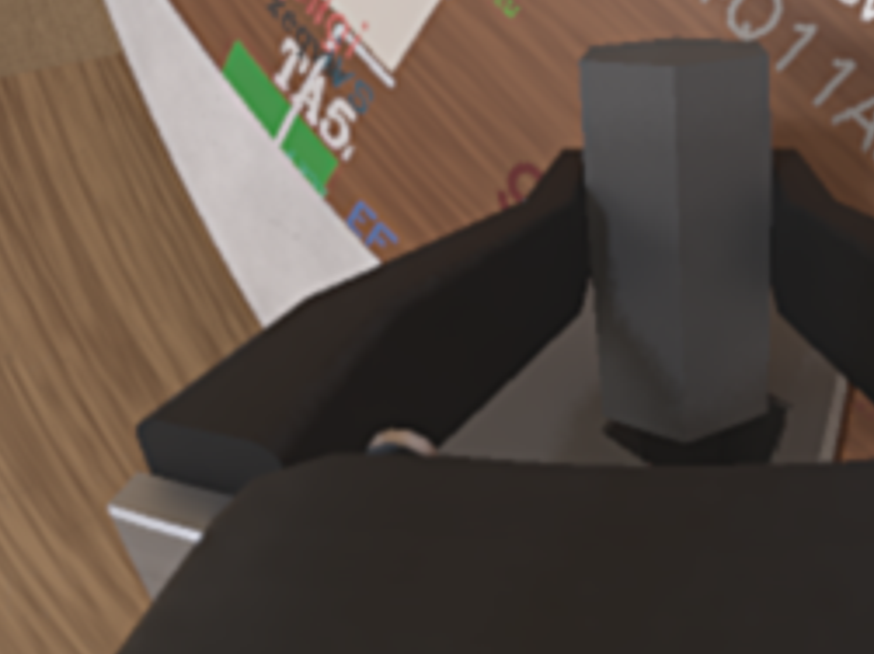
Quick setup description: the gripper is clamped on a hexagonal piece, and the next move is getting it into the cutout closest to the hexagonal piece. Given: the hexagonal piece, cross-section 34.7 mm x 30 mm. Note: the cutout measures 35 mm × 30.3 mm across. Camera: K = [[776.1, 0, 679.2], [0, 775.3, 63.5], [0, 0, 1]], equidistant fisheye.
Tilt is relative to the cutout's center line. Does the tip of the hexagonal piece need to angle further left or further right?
Further left

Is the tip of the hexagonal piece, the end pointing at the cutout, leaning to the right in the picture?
Yes

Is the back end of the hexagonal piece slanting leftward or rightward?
It slants leftward.

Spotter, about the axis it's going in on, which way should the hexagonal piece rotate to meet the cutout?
Clockwise

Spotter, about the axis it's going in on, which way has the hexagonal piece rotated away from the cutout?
Counterclockwise

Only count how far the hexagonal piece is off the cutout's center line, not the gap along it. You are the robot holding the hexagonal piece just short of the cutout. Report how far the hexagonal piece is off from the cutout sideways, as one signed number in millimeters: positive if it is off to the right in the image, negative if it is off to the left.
-2.7 mm

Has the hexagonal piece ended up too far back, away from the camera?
Yes
